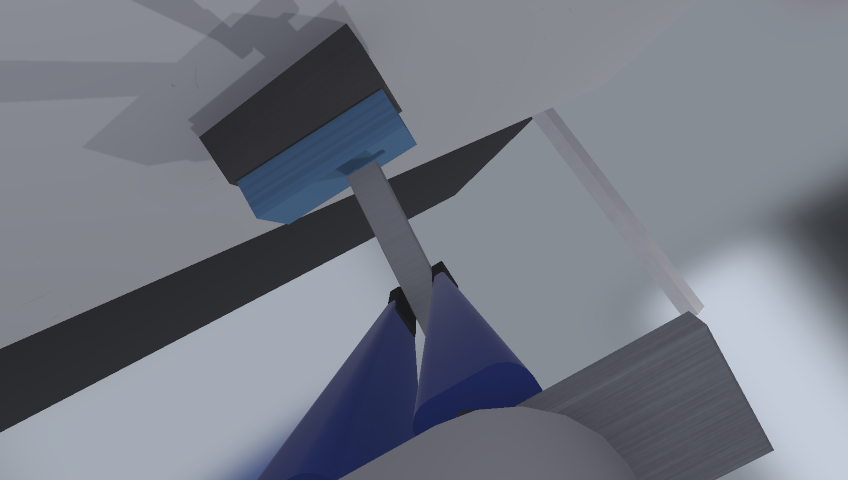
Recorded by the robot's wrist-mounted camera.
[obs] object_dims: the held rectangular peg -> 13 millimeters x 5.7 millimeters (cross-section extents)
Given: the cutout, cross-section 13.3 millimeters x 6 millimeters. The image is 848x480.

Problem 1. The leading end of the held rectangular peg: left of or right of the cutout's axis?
left
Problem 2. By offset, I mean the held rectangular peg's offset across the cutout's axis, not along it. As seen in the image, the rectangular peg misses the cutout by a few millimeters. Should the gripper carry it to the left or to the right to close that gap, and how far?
To the right, 4.1 mm
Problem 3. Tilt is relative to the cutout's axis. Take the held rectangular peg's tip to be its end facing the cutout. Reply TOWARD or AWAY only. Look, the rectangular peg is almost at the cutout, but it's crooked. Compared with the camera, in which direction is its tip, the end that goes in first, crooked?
AWAY
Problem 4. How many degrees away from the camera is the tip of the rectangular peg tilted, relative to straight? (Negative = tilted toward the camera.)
3°
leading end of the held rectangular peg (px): [362, 170]
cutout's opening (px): [369, 160]
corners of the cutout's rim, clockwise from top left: [352, 167], [382, 149], [385, 152], [356, 170]
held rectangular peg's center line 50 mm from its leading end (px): [421, 287]
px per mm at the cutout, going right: 2.6
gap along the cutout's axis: 2.1 mm
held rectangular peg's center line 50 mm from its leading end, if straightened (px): [429, 283]
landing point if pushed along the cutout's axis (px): [360, 166]
